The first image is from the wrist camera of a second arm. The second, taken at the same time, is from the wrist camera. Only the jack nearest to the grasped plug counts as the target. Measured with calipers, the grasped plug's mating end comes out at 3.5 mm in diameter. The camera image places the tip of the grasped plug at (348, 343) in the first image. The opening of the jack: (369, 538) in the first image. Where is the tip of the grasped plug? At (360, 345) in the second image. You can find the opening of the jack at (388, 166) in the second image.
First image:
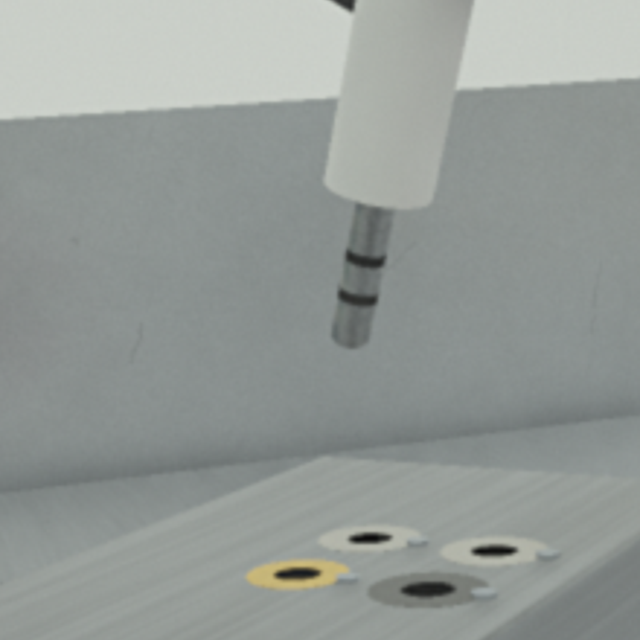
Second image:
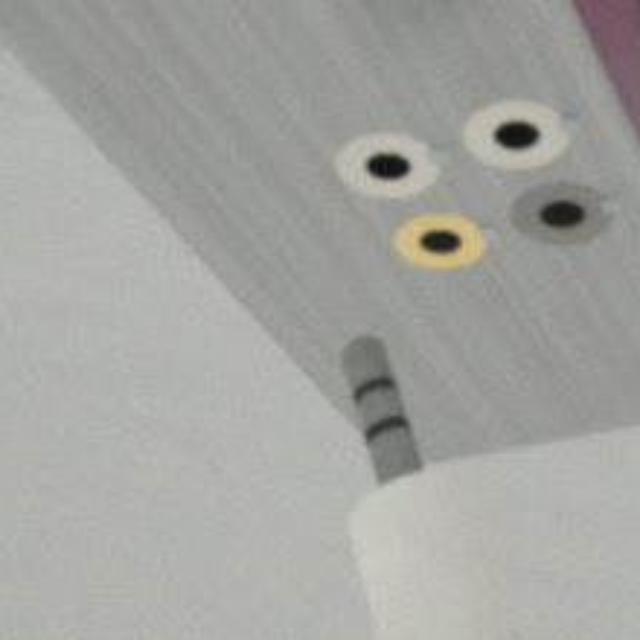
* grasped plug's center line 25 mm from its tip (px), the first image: (403, 58)
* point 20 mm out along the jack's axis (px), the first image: (358, 317)

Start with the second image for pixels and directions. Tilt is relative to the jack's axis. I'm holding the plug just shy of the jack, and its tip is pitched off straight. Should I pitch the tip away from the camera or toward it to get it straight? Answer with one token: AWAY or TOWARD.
TOWARD

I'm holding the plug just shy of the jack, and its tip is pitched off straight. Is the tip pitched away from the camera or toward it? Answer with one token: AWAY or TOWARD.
AWAY
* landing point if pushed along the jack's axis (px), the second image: (376, 168)

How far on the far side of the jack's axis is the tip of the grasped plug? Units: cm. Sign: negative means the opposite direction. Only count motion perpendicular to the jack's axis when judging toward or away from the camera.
+0.05
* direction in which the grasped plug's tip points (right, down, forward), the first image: [-0.14, 0.87, 0.47]
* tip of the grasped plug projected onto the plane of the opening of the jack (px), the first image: (358, 537)

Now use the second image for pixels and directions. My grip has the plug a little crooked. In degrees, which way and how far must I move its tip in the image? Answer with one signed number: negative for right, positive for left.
-19°
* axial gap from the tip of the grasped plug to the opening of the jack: 1.77 cm
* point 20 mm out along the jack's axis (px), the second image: (371, 369)
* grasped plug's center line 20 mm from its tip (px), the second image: (434, 585)

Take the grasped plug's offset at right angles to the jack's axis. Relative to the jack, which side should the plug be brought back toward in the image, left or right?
Right

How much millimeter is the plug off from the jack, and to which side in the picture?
1.0 mm to the left
